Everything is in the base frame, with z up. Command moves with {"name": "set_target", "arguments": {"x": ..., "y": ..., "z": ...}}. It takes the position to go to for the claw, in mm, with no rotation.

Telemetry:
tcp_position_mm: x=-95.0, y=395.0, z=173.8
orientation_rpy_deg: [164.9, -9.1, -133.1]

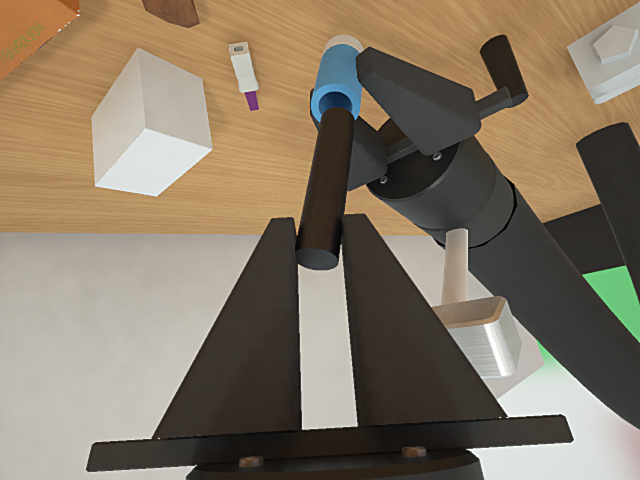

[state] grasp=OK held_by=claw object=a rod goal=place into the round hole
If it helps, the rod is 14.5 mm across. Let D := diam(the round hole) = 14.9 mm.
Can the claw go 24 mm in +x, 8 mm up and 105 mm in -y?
{"name": "set_target", "arguments": {"x": -71.0, "y": 290.0, "z": 181.8}}
